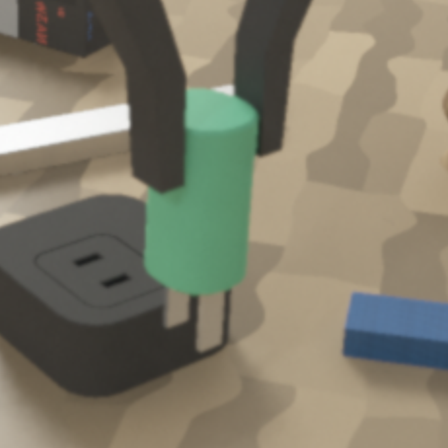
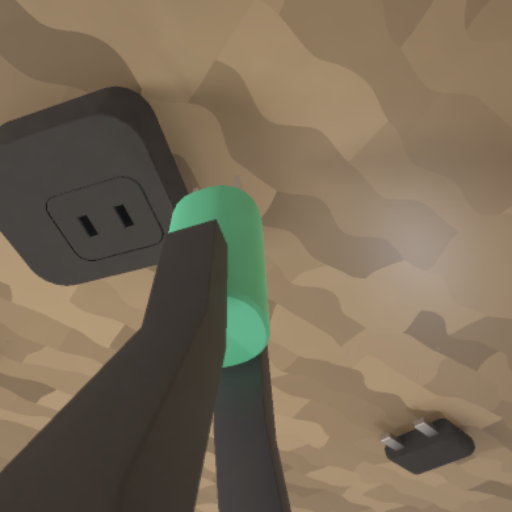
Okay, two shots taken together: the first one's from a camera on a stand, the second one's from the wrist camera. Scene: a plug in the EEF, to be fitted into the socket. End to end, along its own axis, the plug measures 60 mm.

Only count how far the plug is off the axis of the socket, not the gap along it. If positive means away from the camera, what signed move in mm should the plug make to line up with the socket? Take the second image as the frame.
+21.1 mm
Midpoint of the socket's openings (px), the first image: [102, 269]
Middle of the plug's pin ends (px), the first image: [191, 335]
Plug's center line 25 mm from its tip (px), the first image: [197, 244]
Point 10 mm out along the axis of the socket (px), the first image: [102, 236]
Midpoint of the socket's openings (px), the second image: [106, 222]
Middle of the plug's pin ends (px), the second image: [219, 190]
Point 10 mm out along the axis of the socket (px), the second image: [99, 240]
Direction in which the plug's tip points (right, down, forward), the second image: [0.01, -0.69, 0.72]
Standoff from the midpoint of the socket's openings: 0.2 mm
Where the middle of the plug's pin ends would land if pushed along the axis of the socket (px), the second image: [219, 190]
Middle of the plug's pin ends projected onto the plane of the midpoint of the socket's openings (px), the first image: [191, 336]

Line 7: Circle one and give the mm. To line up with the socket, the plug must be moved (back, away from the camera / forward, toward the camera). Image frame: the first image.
Back, away from the camera, 30.2 mm

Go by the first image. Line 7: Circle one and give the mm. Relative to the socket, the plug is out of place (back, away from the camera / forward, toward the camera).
Forward, toward the camera, 30.2 mm
